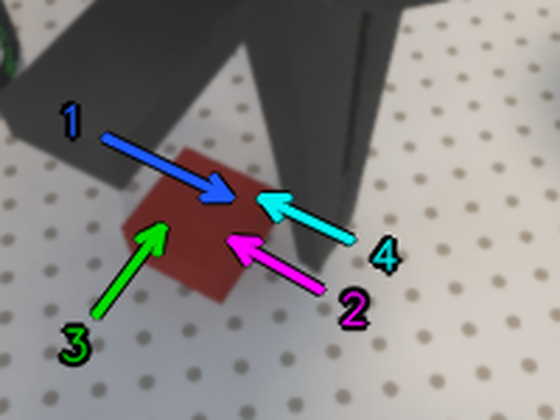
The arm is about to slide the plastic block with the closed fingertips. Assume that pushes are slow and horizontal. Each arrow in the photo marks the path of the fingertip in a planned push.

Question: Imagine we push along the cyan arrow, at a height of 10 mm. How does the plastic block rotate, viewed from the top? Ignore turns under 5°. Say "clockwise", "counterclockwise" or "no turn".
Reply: counterclockwise
